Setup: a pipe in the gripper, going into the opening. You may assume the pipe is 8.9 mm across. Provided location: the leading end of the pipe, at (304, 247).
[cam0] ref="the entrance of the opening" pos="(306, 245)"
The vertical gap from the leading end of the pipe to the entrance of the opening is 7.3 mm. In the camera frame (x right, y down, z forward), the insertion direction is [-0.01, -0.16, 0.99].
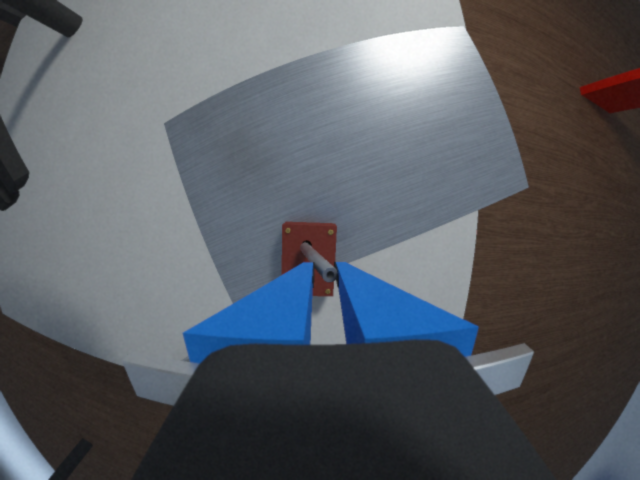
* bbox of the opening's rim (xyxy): [301, 240, 311, 250]
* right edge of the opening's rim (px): (311, 245)
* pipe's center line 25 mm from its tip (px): (309, 252)
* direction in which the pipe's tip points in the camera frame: [-0.20, -0.13, 0.97]
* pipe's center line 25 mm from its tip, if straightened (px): (303, 253)
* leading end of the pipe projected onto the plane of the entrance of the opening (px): (305, 246)
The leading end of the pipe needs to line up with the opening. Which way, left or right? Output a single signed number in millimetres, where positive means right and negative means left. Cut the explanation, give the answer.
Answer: 1.3
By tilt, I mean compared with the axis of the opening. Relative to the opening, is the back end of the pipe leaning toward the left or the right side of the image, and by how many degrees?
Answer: Toward the right side, 11 degrees
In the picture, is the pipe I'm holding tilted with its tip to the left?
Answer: Yes
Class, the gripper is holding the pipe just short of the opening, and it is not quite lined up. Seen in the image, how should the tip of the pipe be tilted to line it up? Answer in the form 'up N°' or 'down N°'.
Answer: up 2°
